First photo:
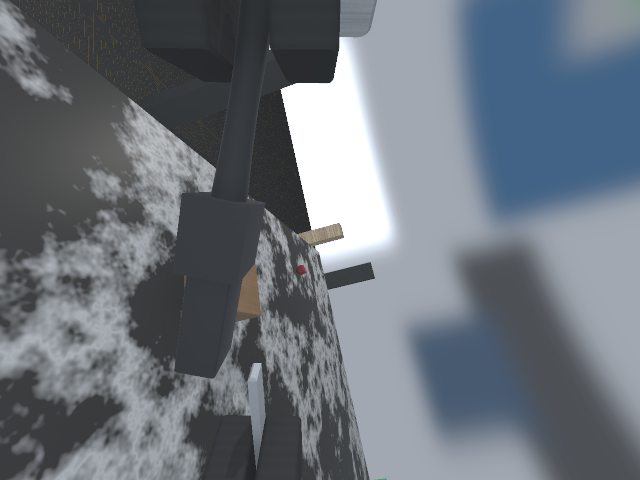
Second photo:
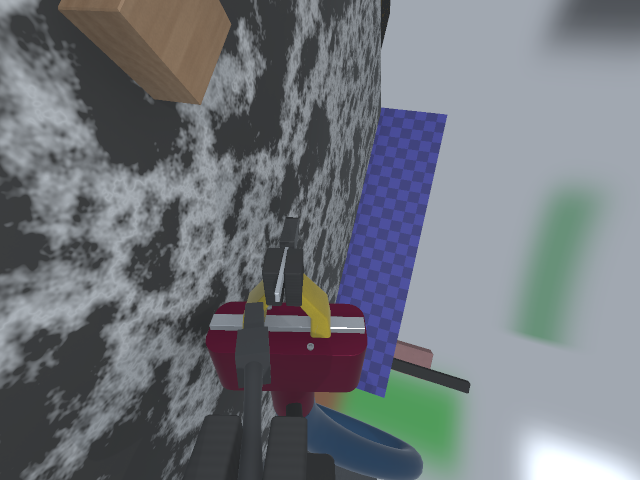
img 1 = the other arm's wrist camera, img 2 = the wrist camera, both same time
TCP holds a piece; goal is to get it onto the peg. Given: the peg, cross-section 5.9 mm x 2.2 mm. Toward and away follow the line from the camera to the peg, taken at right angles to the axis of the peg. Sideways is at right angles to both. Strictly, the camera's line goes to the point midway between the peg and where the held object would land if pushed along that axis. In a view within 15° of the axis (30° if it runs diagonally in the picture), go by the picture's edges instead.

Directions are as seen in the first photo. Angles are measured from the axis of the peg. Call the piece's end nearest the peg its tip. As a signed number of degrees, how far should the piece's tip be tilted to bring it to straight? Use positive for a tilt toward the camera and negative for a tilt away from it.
-4°
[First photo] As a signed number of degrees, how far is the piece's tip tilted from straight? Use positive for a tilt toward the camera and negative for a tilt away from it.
+4°
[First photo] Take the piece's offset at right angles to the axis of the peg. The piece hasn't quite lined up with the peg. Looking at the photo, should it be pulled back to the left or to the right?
It should be pulled back to the right.
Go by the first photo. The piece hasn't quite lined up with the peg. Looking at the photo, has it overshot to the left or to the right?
It has overshot to the left.
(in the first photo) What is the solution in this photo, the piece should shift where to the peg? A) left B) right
B
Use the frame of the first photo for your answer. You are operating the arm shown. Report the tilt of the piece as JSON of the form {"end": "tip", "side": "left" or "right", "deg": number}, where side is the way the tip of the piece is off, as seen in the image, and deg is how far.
{"end": "tip", "side": "left", "deg": 14}
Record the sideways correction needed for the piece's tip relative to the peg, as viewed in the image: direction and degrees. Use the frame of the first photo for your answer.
Right, 14°
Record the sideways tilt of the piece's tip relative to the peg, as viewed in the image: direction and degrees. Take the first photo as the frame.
Left, 14°
